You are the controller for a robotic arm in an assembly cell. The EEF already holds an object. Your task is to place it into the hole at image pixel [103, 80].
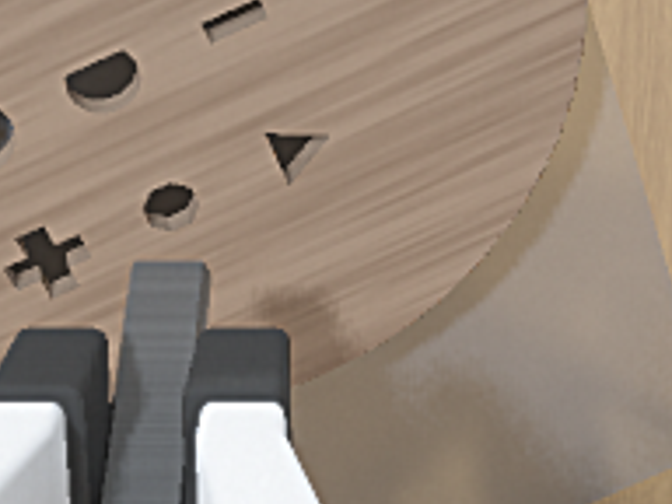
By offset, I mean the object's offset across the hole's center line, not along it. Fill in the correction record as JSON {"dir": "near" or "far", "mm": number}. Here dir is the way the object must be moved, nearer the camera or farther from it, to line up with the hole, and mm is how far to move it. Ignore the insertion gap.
{"dir": "near", "mm": 10.4}
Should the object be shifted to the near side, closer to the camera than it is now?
Yes
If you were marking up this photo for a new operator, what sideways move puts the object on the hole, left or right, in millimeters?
Left, 1.9 mm
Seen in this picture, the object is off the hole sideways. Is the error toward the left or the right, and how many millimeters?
Toward the right, 1.9 mm
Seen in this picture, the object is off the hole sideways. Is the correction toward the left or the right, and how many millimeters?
Toward the left, 1.9 mm
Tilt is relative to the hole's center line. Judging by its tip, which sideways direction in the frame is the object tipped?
Right
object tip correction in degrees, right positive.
-15
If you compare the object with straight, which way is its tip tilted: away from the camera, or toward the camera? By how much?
Toward the camera, 6 degrees
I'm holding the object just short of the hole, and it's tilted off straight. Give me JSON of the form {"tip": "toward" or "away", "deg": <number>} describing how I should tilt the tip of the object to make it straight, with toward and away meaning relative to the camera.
{"tip": "away", "deg": 6}
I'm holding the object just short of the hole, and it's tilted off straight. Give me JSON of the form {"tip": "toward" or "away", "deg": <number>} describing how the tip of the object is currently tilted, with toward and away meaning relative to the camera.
{"tip": "toward", "deg": 6}
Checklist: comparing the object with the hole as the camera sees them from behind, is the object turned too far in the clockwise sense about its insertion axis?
Yes
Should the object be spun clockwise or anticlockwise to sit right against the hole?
anticlockwise
